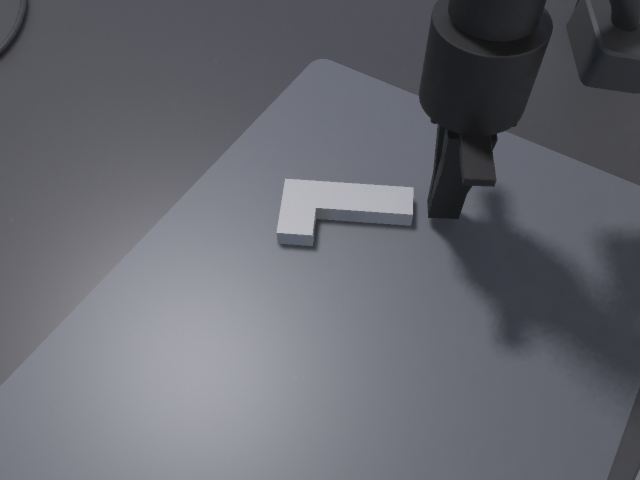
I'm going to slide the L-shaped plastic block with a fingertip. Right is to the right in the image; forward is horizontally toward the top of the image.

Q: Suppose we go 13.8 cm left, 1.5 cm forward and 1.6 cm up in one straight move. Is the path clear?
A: No.
